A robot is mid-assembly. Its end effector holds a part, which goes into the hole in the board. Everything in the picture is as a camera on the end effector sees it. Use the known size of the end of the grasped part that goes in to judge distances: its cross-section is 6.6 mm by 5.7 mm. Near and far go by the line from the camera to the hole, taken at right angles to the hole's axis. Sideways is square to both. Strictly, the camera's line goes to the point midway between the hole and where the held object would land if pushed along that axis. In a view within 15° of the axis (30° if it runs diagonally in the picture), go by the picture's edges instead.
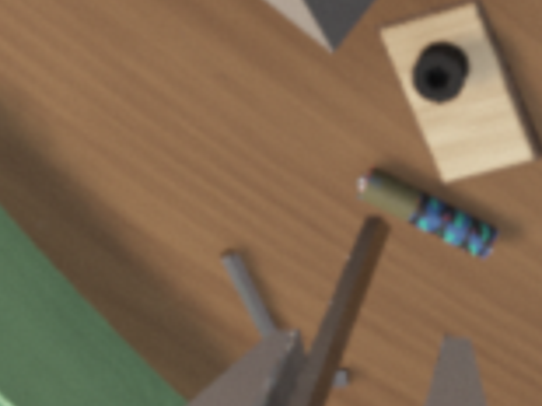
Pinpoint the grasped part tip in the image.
(376, 226)
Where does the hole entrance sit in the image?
(437, 79)
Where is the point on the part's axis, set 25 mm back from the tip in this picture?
(346, 301)
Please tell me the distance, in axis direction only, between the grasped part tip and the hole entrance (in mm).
72.0
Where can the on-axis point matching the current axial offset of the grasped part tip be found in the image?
(370, 231)
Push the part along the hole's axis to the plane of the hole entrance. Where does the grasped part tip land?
(442, 74)
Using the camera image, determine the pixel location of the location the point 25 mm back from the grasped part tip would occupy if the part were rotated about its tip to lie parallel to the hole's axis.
(345, 301)
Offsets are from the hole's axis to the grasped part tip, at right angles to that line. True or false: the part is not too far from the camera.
True
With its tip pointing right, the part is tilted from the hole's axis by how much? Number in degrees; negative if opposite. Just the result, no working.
-0.3
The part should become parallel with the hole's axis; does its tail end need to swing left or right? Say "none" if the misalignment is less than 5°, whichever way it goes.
none
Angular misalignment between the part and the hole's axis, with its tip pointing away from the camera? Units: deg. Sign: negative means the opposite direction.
0.2
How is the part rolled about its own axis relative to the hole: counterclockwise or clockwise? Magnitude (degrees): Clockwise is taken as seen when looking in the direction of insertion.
Unclear from this view: probably between 33.0° clockwise and 5.0° counterclockwise. A closer look or another angle would help.
